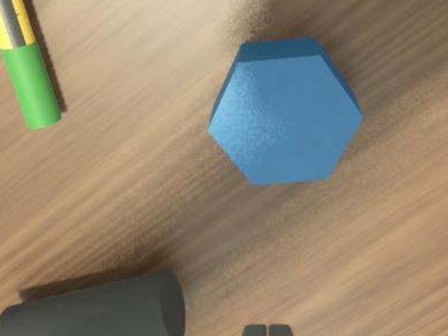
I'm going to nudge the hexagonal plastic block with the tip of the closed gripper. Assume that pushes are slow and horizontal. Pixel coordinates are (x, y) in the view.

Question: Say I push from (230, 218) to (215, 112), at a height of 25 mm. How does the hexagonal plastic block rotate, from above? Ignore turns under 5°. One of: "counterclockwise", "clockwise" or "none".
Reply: clockwise
